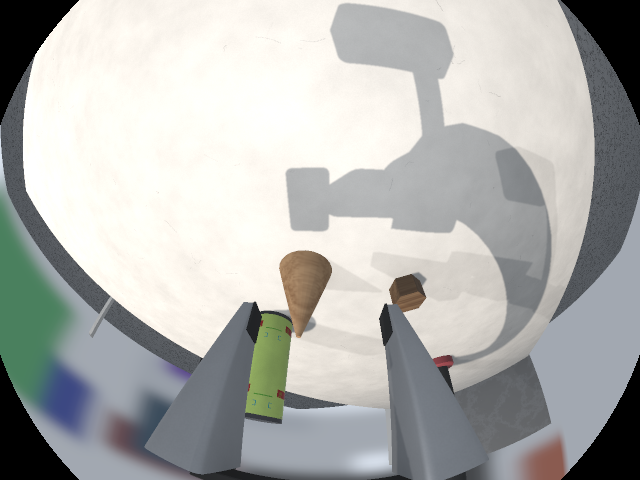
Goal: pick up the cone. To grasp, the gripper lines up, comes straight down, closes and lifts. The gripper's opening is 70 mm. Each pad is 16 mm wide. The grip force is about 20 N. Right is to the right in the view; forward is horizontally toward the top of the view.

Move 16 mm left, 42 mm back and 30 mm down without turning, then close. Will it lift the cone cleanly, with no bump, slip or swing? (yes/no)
yes
